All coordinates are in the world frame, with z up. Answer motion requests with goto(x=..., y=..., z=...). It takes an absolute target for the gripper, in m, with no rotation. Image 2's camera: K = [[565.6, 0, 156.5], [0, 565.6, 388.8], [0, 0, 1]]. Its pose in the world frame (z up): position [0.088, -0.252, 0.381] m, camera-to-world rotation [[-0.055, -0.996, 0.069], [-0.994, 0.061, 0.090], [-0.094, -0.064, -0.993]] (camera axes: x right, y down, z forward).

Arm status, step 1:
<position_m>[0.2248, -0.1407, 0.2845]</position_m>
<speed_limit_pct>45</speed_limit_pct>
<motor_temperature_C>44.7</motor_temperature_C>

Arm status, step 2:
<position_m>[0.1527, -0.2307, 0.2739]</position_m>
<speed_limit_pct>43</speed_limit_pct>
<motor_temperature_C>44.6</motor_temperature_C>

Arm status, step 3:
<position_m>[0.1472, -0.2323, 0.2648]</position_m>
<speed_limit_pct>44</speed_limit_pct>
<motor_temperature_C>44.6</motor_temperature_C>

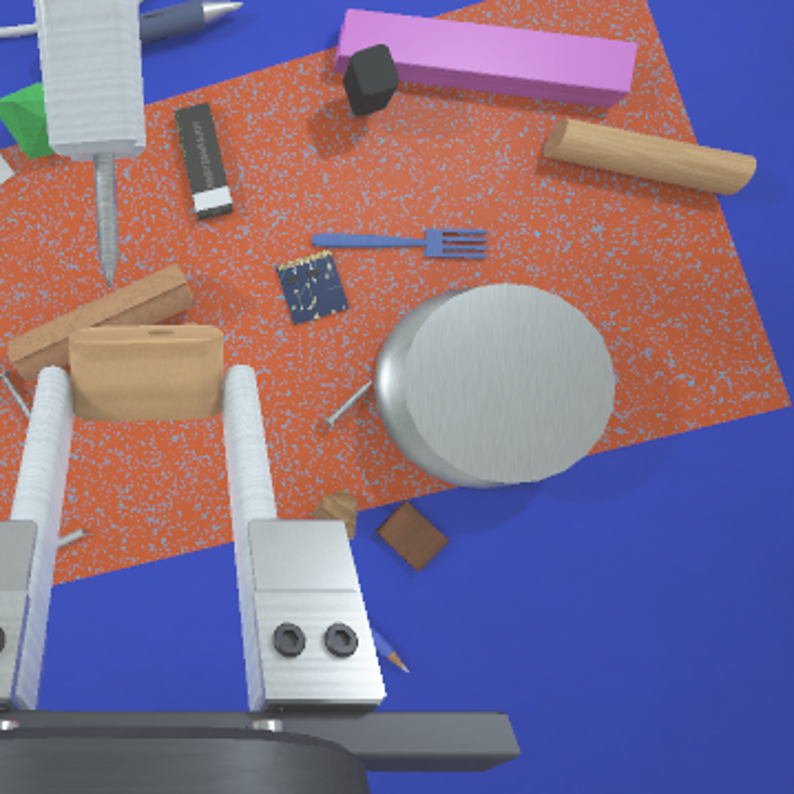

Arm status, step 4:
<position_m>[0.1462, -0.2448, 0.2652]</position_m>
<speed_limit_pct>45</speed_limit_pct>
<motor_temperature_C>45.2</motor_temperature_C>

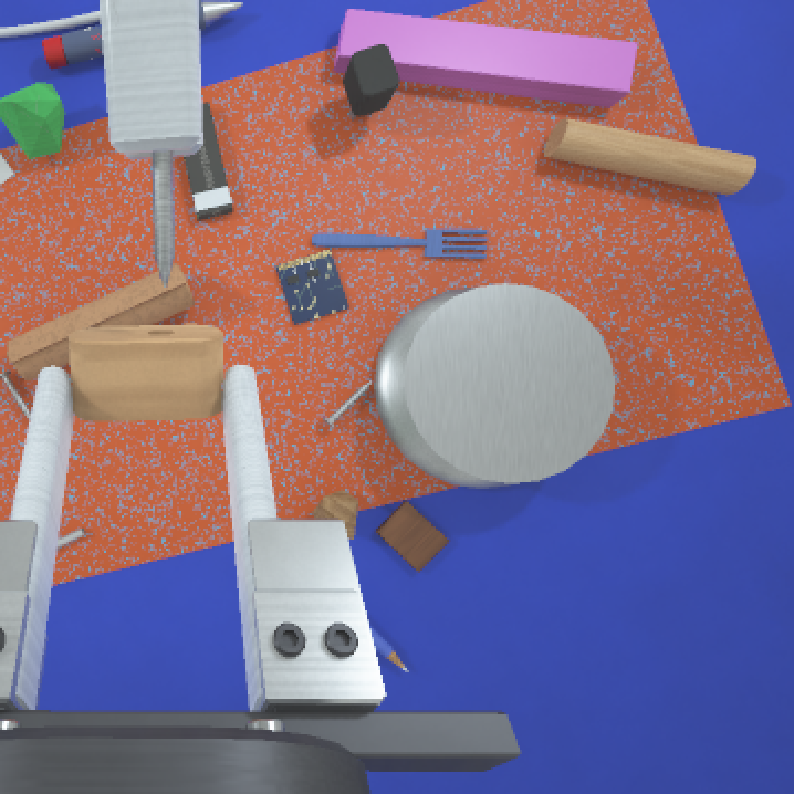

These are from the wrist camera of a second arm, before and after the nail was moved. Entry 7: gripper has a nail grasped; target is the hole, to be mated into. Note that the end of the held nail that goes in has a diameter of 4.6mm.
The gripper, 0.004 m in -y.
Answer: goto(x=0.1462, y=-0.2488, z=0.2652)

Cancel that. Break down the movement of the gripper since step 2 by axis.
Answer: [-0.0065, -0.0141, -0.0087]

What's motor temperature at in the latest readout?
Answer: 45.2 C
